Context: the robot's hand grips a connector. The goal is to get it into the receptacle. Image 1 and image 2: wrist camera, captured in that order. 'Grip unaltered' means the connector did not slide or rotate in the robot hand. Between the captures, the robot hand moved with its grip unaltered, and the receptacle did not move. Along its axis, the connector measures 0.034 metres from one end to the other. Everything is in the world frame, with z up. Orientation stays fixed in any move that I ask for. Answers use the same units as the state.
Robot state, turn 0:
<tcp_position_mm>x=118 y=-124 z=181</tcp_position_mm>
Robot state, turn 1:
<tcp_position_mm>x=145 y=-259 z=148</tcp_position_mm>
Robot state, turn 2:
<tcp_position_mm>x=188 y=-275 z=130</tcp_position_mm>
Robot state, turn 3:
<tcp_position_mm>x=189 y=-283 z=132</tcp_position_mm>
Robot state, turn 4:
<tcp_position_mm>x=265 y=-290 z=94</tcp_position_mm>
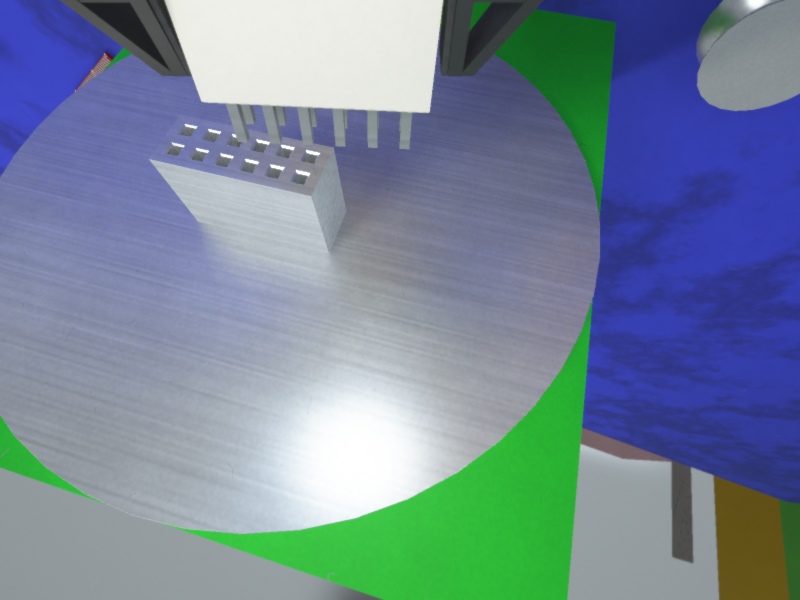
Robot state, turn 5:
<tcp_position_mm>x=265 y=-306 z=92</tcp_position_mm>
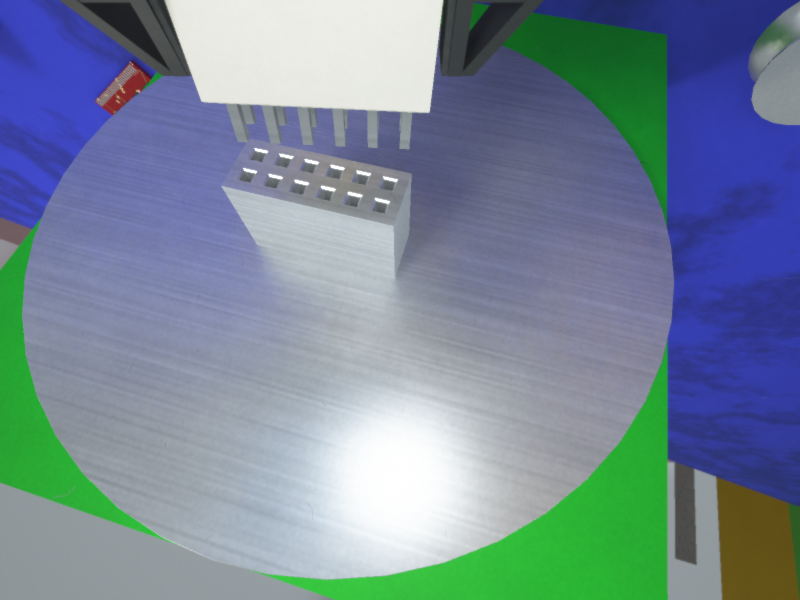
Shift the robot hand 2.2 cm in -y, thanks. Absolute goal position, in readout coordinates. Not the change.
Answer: x=265 y=-328 z=92
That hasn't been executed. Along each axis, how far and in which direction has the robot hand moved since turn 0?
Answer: x=147 y=-182 z=-89
